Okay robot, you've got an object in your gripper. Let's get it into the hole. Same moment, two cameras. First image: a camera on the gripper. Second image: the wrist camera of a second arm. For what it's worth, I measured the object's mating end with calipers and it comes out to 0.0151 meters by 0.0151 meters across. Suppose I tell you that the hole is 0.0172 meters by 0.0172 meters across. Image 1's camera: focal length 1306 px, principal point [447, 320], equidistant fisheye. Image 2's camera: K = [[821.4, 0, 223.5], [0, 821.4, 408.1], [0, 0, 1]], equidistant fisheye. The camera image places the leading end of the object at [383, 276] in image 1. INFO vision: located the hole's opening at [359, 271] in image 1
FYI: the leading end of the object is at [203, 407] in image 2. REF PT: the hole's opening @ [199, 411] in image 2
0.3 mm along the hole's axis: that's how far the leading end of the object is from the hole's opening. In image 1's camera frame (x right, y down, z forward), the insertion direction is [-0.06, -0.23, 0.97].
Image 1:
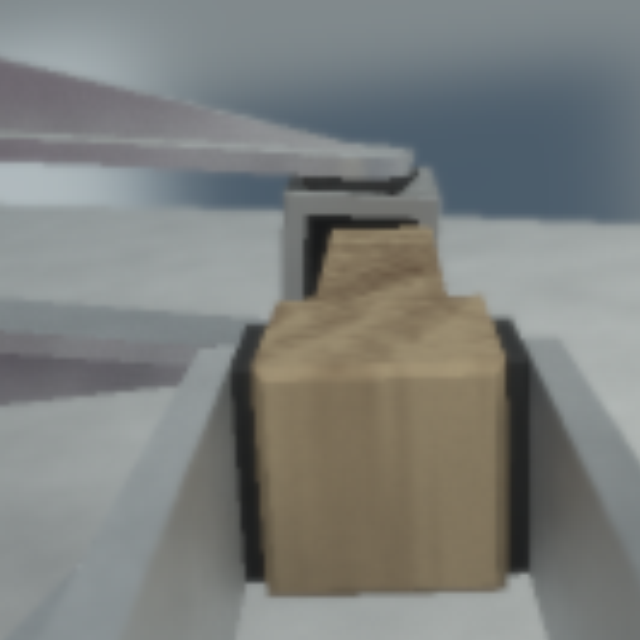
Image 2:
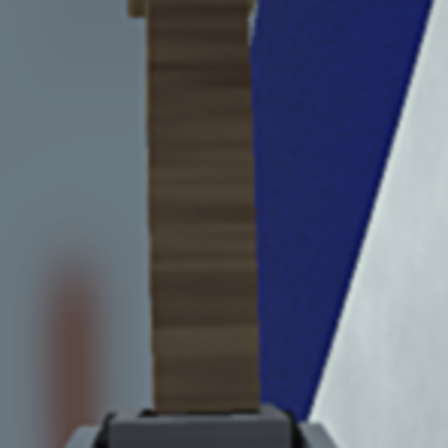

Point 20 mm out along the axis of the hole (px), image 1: [358, 299]
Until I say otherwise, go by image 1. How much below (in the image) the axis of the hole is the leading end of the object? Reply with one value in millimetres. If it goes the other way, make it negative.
0.8
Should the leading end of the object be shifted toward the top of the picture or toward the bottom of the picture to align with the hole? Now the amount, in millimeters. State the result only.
Up, 0.8 mm
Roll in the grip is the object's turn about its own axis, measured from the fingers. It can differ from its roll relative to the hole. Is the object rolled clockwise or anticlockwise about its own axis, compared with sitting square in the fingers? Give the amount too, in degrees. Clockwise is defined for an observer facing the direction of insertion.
0 deg
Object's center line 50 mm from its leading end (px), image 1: [383, 357]
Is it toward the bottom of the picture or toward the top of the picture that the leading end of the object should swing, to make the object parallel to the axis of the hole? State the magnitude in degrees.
0 deg
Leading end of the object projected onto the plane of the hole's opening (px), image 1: [383, 276]
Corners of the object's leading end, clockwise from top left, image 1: [332, 229], [431, 227], [433, 322], [336, 325]
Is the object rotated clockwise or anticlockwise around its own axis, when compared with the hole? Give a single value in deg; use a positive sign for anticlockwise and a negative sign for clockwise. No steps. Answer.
4
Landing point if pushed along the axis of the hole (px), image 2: [203, 409]
